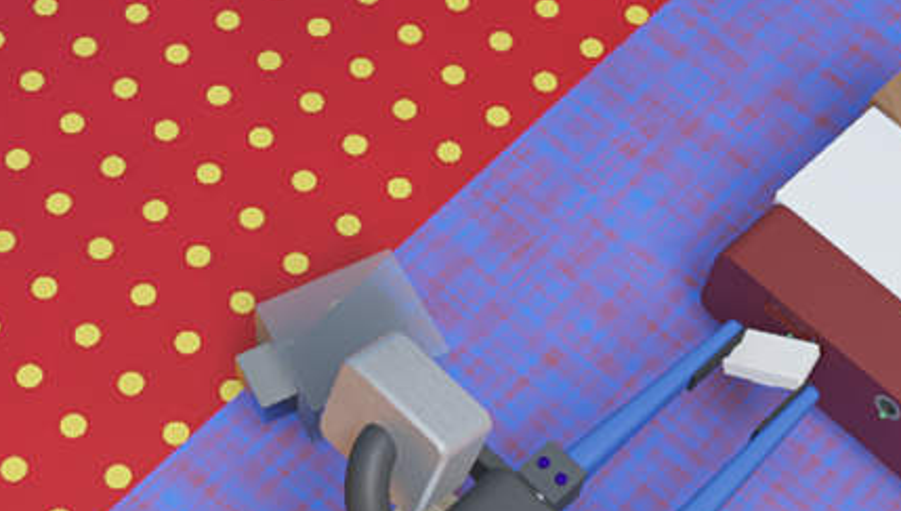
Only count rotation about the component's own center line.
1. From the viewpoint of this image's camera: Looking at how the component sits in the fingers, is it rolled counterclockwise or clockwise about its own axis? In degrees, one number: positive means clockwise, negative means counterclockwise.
-27

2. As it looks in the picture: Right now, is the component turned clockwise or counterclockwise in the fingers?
Counterclockwise

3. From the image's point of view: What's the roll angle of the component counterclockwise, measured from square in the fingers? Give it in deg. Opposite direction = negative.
27
